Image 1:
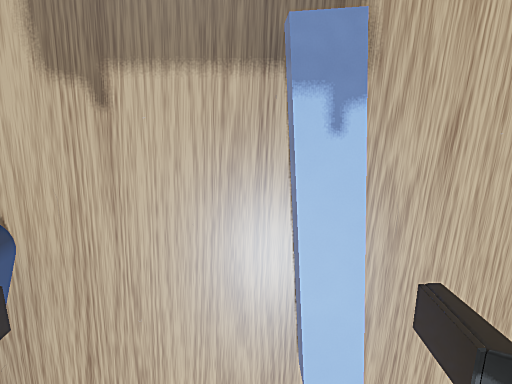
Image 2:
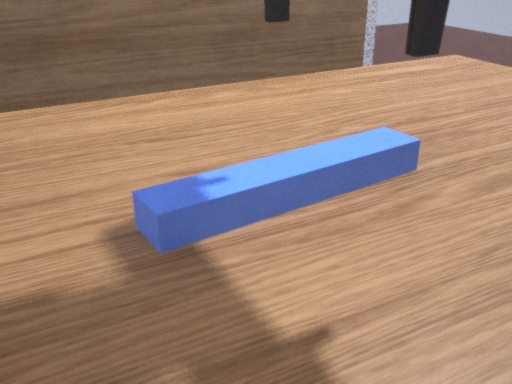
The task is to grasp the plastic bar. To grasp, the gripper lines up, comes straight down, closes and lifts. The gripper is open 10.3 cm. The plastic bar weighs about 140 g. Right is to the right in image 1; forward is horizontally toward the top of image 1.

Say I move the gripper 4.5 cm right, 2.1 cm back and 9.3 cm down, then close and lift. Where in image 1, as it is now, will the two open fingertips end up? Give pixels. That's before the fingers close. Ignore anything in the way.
[220, 242] and [413, 241]

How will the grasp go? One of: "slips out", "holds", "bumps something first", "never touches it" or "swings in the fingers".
holds
